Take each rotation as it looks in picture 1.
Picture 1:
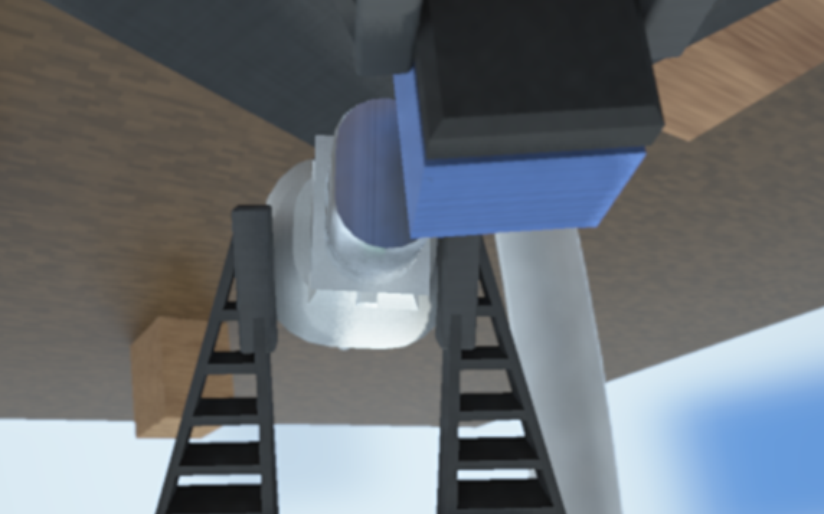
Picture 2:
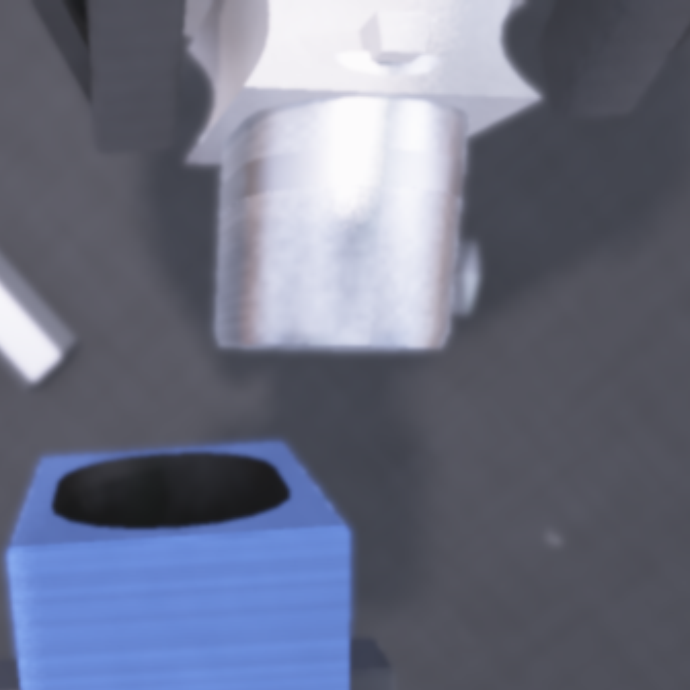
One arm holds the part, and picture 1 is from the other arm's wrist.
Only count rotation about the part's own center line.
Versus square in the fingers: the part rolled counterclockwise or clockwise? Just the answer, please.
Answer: clockwise
